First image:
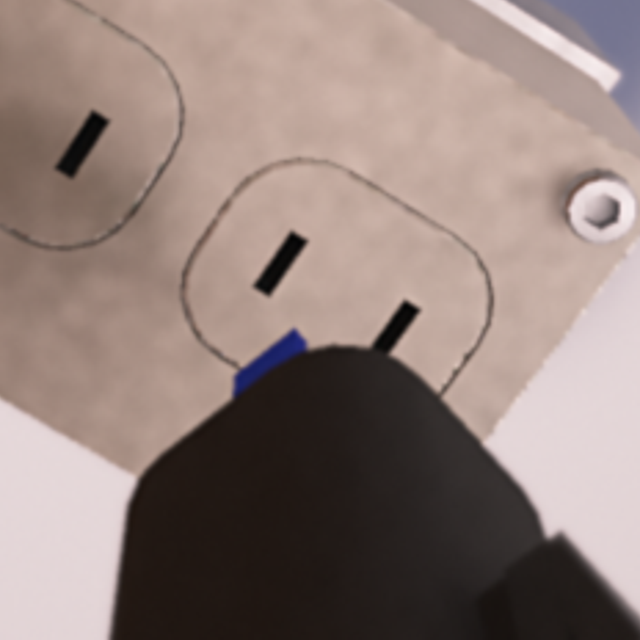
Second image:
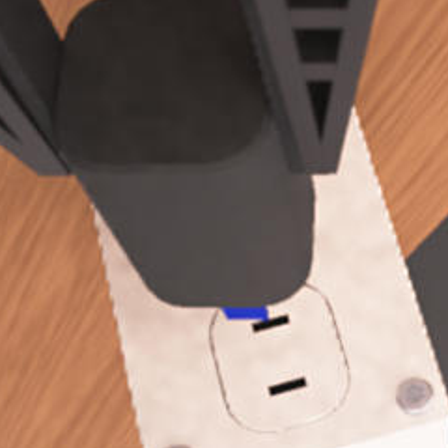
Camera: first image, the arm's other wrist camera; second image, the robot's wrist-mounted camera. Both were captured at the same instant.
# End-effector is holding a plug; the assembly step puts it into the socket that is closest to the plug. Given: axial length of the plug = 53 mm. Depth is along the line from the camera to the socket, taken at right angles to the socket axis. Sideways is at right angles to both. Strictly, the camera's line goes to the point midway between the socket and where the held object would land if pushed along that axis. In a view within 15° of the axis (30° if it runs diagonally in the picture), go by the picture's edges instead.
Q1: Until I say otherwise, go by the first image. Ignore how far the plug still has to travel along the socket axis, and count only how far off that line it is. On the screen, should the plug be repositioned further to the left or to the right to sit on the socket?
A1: It should be repositioned further to the right.
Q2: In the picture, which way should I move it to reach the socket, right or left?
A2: right
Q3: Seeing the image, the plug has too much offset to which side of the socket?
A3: The left
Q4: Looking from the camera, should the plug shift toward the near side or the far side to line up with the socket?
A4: Far side
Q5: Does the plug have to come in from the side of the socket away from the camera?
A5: No
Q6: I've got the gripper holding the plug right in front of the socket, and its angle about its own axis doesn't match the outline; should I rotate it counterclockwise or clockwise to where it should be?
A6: Rotate it 16.4° counterclockwise.
